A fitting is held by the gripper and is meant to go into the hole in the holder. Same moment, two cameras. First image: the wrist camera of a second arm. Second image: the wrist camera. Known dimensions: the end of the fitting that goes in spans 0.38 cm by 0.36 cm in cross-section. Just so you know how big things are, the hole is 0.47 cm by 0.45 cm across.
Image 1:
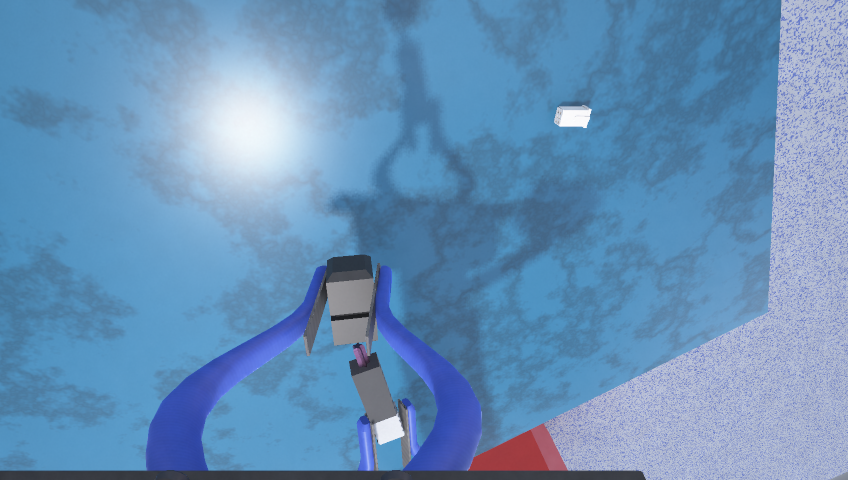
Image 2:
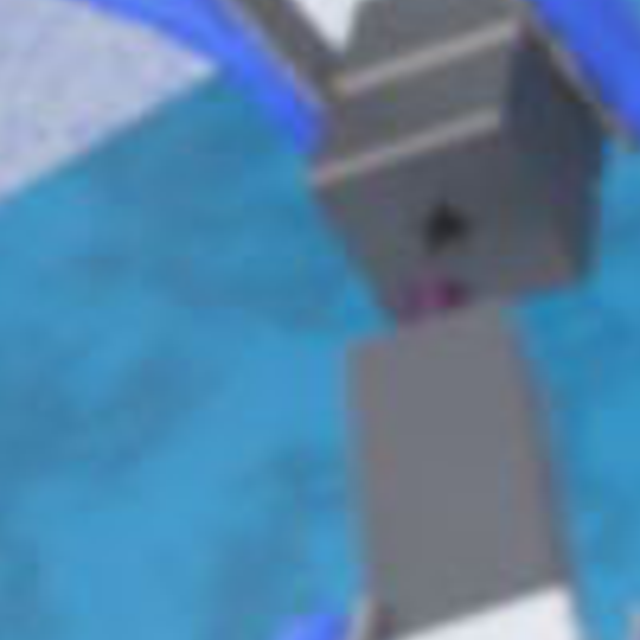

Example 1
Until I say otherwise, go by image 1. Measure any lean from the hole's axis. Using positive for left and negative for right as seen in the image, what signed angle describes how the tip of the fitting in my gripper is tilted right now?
11°
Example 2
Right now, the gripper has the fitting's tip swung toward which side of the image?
Left
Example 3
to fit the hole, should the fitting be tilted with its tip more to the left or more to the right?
right
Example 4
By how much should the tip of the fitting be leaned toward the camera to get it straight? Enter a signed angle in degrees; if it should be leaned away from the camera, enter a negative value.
-3°
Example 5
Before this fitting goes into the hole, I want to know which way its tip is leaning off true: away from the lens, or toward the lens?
Toward the lens
